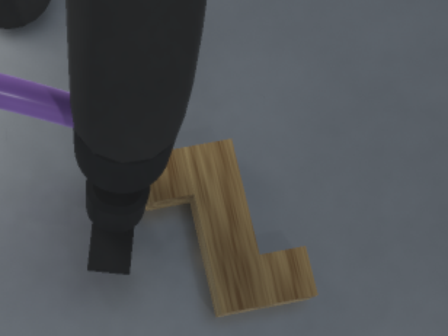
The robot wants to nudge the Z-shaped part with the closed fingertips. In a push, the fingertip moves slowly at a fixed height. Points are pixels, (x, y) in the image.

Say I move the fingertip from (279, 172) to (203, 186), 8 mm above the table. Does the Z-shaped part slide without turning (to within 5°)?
No
